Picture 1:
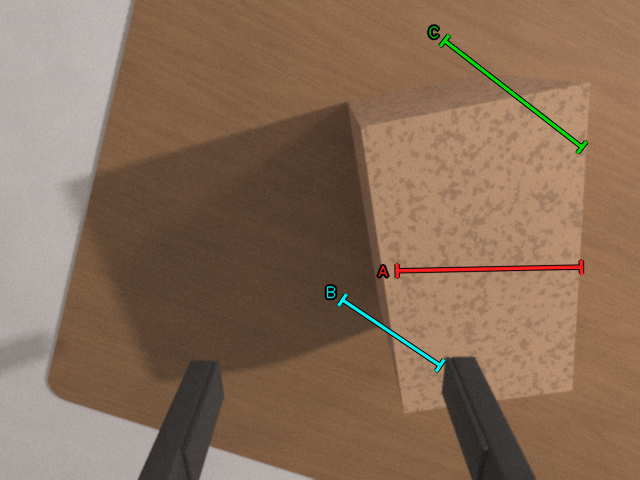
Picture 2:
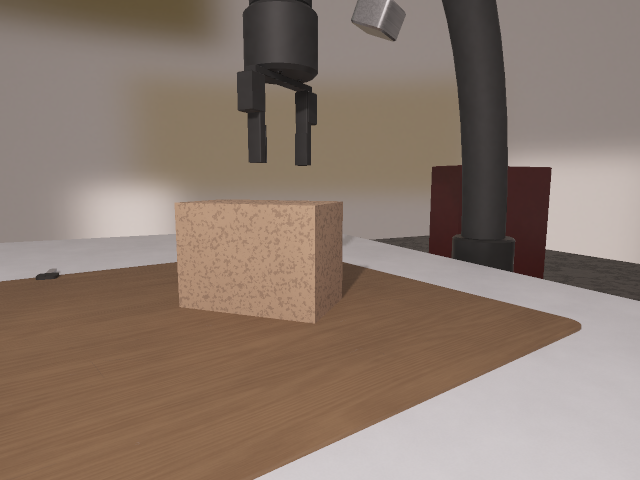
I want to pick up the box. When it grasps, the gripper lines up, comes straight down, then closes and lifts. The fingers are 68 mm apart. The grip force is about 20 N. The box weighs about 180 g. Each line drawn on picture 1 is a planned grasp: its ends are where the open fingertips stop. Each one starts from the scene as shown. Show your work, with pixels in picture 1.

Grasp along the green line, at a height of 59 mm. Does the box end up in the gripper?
Open fingertips: (444, 40) and (582, 147)
Way in: clear.
The fingers overlap it by 28 mm from their tips.
They meet a corner or a slope.
That's too steep for friction to hold.
Answer: No

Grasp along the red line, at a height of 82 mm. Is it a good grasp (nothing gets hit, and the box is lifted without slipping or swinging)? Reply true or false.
Open fingertips: (397, 270) and (581, 267)
Way in: a finger hits the box at (395, 292).
Answer: false
